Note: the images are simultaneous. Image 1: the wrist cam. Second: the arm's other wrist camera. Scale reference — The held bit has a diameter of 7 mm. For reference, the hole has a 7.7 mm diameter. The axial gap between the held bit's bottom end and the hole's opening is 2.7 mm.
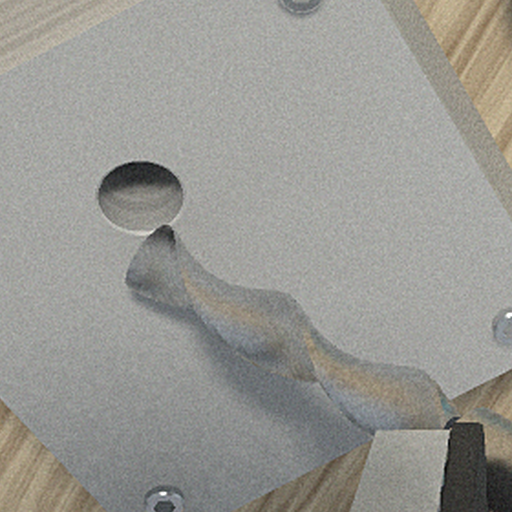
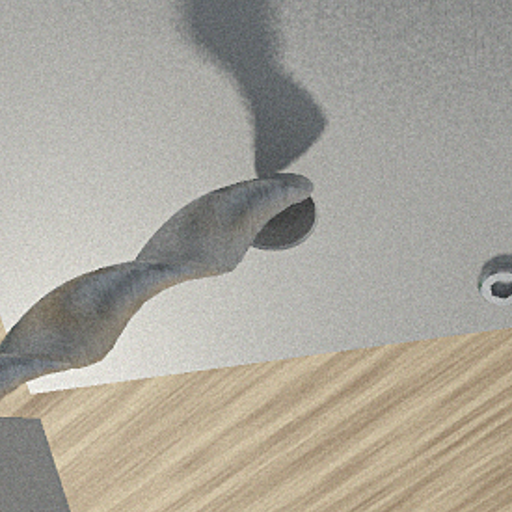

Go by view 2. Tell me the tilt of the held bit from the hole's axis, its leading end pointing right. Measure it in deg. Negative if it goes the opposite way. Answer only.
+34
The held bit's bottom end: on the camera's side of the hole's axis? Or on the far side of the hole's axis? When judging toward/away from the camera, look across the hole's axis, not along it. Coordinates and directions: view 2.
Camera's side
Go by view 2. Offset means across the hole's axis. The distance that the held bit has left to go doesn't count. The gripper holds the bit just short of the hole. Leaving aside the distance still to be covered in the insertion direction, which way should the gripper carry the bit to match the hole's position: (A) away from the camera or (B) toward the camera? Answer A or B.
A
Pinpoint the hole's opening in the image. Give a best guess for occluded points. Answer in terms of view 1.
(141, 198)
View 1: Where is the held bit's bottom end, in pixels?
(148, 256)
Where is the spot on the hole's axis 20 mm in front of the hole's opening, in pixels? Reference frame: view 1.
(147, 323)
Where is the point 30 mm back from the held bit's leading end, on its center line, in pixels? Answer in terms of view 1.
(360, 382)
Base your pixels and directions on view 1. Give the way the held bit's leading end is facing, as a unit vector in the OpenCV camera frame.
[-0.75, -0.36, 0.55]
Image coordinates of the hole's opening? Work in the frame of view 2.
(272, 214)
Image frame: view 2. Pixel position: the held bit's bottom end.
(282, 189)
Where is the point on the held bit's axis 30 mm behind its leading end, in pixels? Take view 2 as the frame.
(60, 335)
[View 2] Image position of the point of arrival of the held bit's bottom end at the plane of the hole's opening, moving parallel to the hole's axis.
(283, 173)
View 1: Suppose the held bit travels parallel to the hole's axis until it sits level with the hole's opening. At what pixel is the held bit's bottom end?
(148, 240)
